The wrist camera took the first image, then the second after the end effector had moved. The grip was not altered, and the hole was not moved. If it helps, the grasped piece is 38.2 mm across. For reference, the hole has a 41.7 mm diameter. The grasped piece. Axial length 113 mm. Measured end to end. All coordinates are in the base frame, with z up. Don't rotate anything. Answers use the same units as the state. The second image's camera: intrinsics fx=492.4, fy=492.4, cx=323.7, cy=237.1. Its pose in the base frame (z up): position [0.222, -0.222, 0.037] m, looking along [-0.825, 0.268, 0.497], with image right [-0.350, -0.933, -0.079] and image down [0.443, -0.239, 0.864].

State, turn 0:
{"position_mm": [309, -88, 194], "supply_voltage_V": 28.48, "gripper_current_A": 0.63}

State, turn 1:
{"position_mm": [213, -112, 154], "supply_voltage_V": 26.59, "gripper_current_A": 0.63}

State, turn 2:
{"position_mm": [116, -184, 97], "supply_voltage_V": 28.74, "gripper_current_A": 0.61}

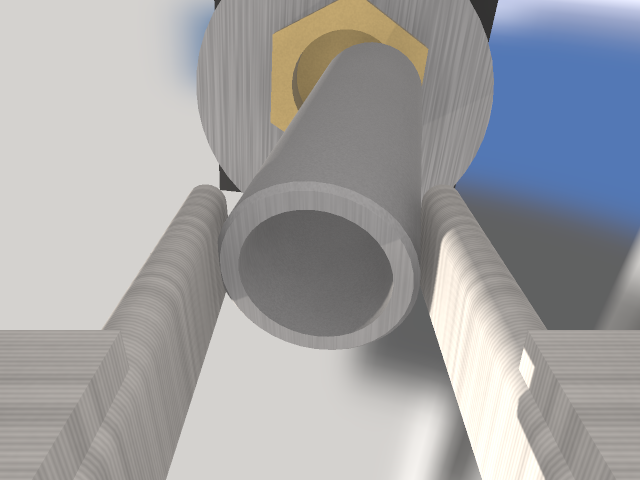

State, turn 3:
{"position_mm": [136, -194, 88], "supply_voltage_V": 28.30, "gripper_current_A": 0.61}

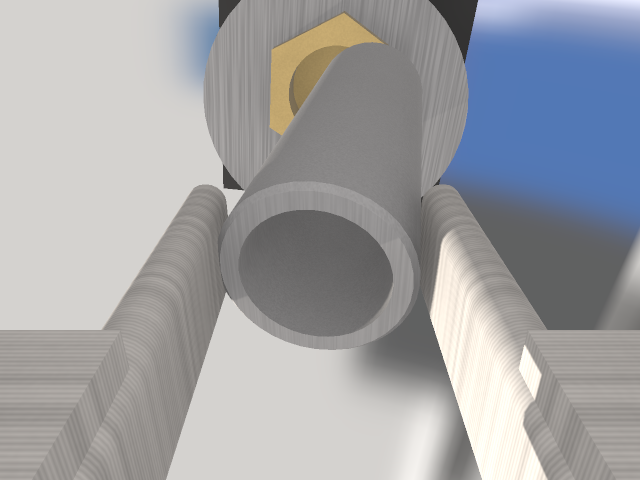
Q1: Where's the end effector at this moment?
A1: [136, -194, 88]
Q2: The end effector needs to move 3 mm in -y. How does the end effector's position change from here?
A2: [0, -3, 0]
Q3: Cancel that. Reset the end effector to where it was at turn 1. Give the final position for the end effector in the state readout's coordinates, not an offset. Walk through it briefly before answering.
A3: Now at [136, -194, 88]
Move by [77, 82, 66]
x: 136 + 77 = 213
y: -194 + 82 = -112
z: 88 + 66 = 154
Final answer: [213, -112, 154]
